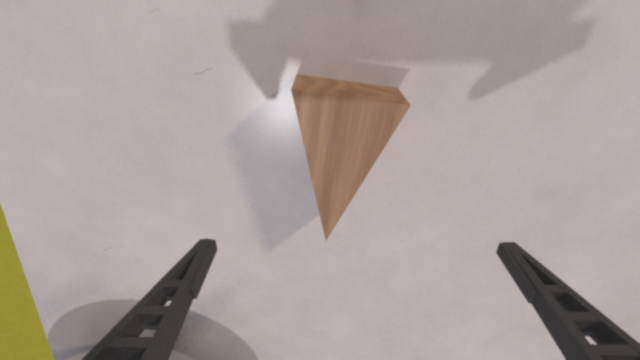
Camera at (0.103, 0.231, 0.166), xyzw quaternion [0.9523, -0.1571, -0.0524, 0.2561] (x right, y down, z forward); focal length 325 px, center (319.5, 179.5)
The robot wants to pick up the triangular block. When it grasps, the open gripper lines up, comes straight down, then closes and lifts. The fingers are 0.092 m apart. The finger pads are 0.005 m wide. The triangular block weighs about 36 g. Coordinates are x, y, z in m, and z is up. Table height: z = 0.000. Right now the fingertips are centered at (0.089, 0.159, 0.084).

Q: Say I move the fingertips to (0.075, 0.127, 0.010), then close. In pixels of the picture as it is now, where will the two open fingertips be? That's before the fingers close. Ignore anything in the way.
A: (258, 202) and (417, 203)

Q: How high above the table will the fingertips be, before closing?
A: 0.010 m

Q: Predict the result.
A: It's held firmly, and lifts cleanly.

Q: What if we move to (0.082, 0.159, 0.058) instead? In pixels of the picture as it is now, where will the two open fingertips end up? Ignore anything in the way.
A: (219, 205) and (448, 206)

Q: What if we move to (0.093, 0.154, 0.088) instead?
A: (230, 259) and (515, 262)
